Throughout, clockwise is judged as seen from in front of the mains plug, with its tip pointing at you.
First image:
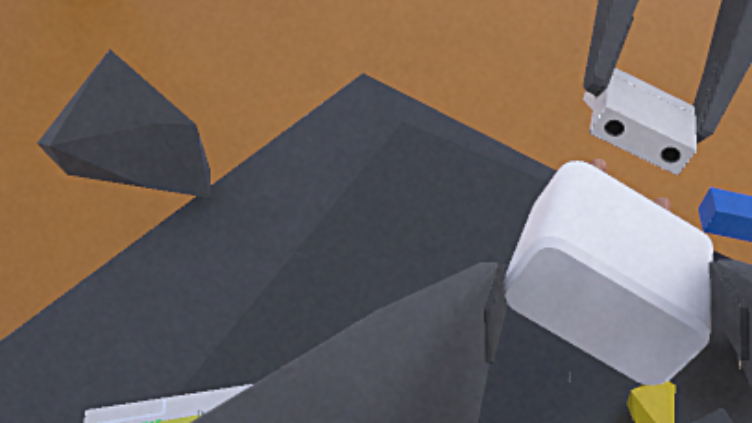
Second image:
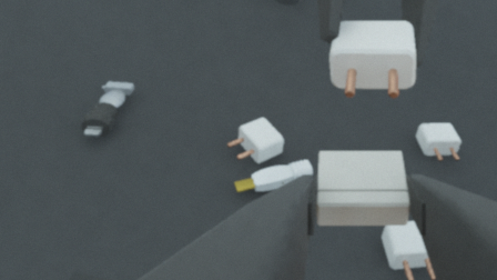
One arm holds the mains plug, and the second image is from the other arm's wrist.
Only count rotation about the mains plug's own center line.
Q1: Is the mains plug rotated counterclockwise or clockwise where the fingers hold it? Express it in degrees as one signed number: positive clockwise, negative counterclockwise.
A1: -30
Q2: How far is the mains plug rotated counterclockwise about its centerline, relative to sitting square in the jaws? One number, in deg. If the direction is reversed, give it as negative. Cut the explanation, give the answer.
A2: 30
